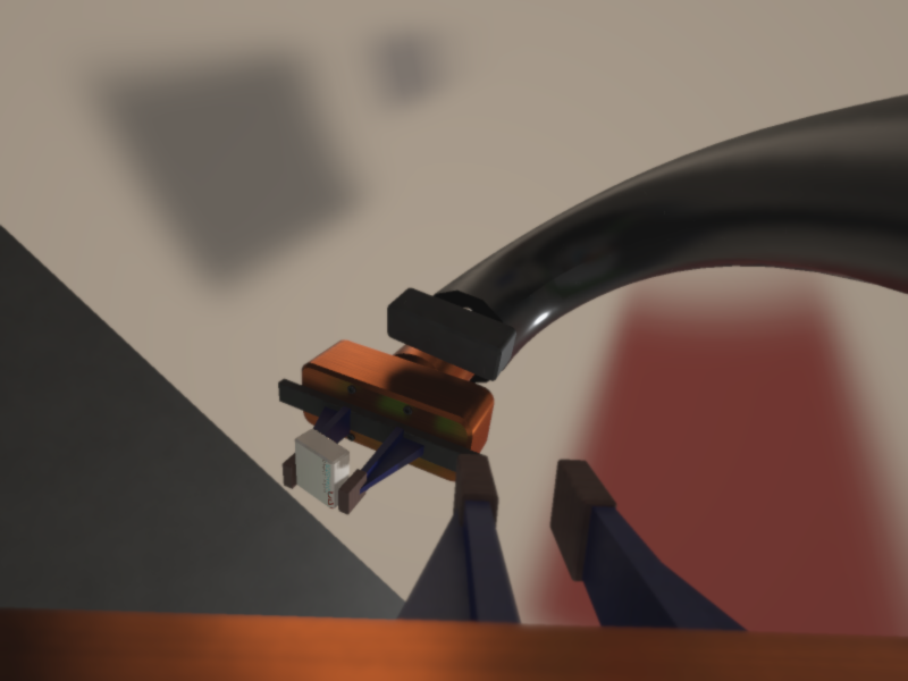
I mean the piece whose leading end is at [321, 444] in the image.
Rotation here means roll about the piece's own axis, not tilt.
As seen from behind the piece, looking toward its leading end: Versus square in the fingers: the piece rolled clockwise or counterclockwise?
Counterclockwise
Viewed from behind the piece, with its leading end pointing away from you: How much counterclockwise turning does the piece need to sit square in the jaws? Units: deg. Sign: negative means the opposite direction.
-10
